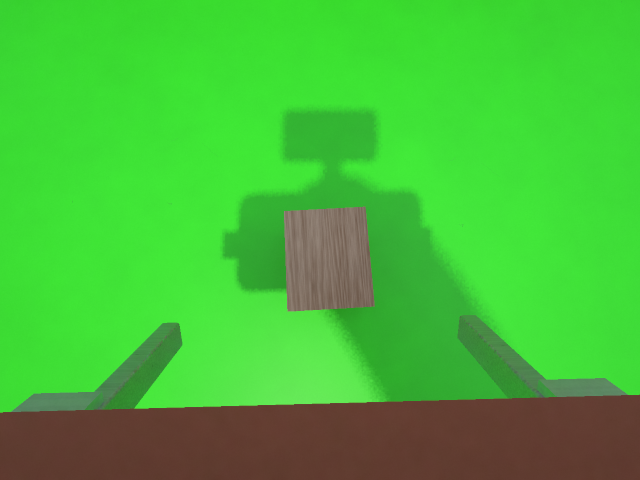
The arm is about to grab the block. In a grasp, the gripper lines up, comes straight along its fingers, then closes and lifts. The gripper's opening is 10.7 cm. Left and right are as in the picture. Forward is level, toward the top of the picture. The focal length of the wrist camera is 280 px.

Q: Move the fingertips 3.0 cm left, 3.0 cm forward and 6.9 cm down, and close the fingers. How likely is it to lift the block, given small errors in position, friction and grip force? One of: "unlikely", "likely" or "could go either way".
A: unlikely

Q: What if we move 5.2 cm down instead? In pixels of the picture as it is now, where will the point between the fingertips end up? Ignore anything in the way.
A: [319, 318]

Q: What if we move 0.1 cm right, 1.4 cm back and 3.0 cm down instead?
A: [321, 351]

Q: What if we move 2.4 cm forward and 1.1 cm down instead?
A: [320, 271]

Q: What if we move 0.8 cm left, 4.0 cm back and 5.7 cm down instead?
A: [305, 392]
